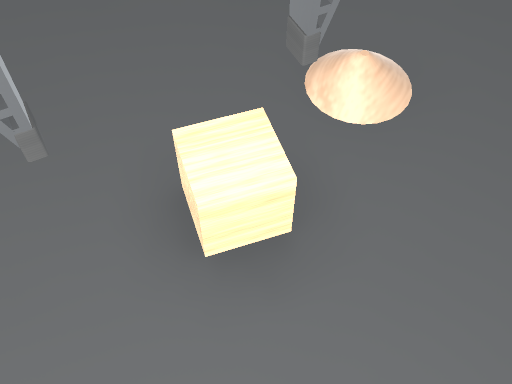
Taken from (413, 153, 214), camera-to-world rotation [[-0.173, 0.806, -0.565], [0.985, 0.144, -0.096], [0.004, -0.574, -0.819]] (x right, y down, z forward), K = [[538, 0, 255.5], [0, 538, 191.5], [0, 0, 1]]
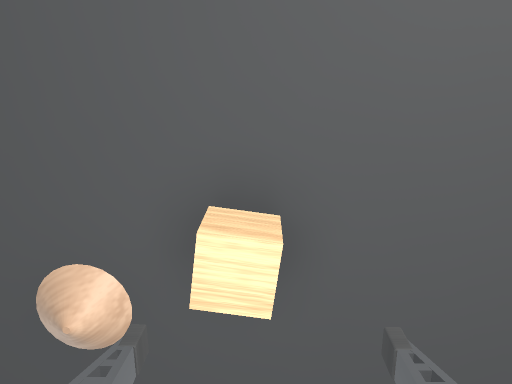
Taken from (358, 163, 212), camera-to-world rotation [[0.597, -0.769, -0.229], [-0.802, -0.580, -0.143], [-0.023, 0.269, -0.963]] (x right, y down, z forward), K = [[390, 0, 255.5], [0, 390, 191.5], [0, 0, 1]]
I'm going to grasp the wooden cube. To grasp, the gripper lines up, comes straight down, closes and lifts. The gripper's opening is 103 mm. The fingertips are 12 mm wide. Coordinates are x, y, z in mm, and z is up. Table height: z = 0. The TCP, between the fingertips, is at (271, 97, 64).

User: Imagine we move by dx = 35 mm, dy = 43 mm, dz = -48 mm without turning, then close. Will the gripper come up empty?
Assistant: Yes.

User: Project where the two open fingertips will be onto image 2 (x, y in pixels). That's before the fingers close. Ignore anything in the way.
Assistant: (141, 191) and (338, 192)

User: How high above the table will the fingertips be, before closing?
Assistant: 16 mm

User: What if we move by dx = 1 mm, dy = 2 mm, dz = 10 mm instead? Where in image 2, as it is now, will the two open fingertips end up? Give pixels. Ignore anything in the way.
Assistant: (138, 350) and (387, 353)

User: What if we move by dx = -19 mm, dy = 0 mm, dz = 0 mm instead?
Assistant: (125, 367) and (353, 370)

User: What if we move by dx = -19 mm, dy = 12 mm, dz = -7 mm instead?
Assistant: (109, 342) and (331, 345)

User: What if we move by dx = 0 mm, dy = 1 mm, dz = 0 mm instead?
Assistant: (146, 336) and (380, 339)

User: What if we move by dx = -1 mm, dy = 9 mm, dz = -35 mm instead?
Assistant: (152, 288) and (349, 290)
